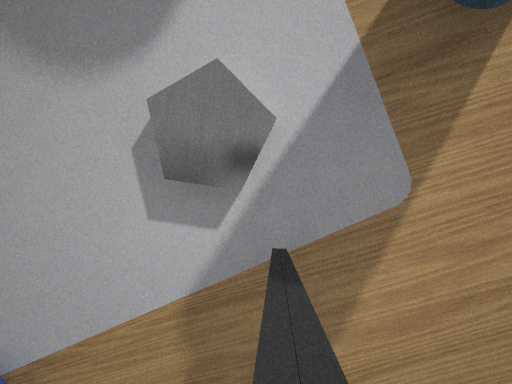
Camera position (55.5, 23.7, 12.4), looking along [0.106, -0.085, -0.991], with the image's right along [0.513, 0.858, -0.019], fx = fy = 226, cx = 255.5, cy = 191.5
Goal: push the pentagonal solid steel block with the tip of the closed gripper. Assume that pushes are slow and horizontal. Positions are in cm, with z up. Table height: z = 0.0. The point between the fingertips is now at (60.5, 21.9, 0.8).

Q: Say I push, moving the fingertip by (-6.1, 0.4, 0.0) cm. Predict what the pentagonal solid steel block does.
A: It slides along with almost no turn.

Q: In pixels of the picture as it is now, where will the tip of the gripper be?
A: (224, 156)

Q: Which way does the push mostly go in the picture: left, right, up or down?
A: up

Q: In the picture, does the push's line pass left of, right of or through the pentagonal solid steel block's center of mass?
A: Through it

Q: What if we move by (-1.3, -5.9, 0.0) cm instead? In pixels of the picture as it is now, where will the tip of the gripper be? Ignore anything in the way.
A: (174, 290)

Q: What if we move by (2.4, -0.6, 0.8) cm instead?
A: (292, 308)
